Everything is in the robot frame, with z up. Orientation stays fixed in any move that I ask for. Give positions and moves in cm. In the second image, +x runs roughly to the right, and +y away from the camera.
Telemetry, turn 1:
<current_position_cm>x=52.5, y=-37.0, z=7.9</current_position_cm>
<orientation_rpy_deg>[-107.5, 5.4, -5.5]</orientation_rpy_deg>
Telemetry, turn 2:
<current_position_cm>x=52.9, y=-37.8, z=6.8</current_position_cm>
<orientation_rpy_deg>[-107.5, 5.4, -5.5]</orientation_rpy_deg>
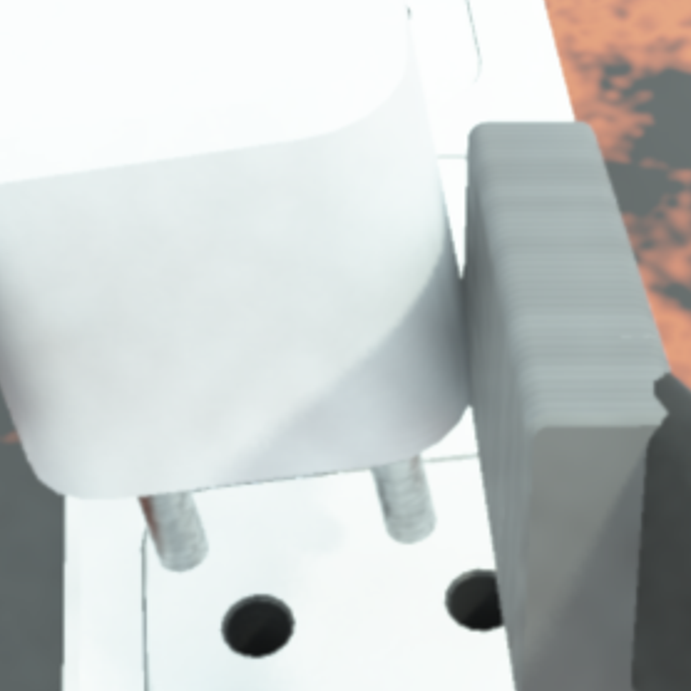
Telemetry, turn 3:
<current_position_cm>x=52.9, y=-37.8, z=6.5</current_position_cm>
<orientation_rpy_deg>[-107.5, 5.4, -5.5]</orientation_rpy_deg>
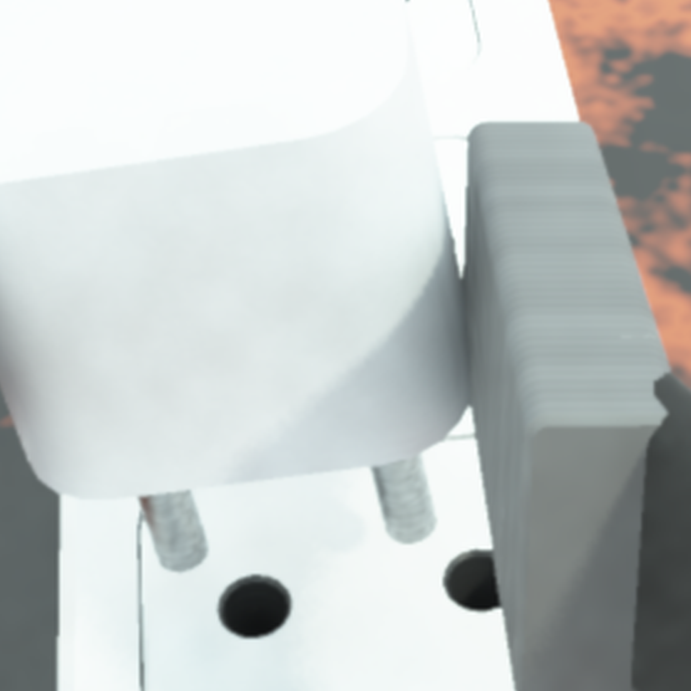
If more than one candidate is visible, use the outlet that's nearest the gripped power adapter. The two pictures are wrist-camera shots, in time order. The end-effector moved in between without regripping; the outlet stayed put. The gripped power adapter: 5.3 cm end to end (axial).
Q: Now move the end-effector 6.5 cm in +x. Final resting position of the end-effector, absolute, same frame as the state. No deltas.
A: x=59.4, y=-37.8, z=6.5

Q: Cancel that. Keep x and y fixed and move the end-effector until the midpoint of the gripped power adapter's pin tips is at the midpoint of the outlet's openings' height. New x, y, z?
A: x=52.9, y=-37.8, z=5.8

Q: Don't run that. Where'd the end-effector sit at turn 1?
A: x=52.5, y=-37.0, z=7.9
